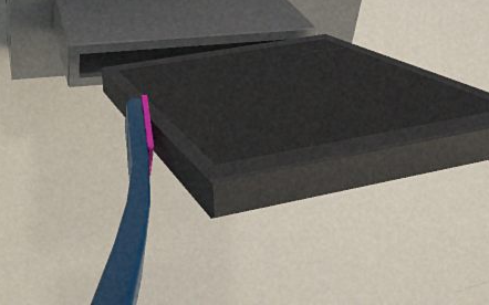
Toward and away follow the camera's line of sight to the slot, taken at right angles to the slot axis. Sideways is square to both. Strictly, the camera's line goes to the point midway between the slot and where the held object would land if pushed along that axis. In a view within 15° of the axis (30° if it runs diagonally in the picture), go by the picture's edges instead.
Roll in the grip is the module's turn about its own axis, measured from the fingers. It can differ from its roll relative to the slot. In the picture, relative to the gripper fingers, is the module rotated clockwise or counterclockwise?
It's rotated counterclockwise.
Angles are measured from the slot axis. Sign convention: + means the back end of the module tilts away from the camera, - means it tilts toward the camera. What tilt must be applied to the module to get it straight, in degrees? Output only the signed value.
+13
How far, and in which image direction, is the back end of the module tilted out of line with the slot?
12° to the right
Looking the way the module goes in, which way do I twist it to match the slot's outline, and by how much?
Clockwise, 3°
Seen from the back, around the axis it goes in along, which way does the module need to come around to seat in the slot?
Clockwise
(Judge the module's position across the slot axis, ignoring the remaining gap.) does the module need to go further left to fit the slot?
yes
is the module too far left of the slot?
no
